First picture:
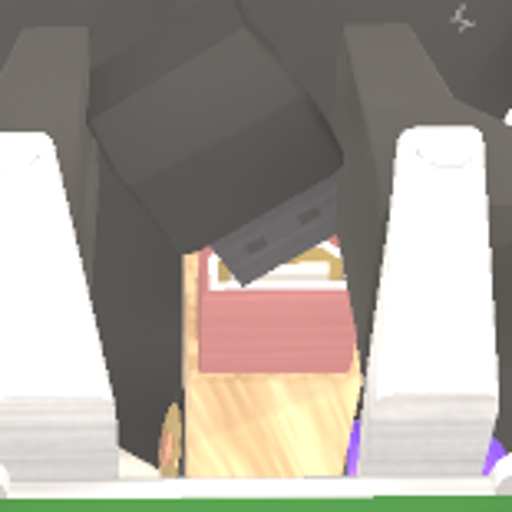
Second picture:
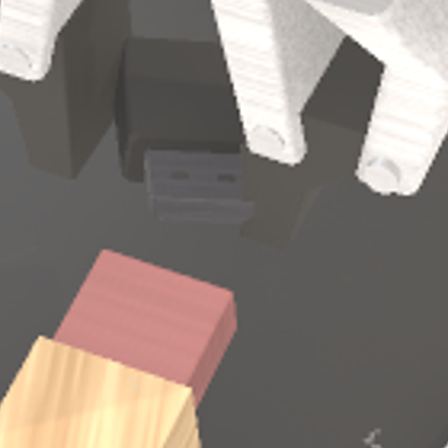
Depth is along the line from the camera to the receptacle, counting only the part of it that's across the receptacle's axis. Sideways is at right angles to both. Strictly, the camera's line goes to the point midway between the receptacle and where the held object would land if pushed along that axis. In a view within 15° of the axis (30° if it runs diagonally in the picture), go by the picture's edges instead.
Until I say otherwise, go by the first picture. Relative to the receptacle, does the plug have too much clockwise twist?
No.
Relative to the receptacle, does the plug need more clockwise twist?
Yes.
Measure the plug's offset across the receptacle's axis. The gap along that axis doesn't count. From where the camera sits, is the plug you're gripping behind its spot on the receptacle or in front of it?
In front
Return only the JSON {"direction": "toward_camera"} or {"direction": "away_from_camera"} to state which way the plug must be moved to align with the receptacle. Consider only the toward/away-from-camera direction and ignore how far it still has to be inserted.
{"direction": "away_from_camera"}
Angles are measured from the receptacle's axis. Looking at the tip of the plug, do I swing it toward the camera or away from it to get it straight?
Away
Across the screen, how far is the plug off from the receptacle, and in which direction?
1 mm to the right
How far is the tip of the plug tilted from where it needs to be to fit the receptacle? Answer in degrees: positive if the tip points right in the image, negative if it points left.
+31°
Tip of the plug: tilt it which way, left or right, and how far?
31° to the left
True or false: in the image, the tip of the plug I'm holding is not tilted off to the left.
True
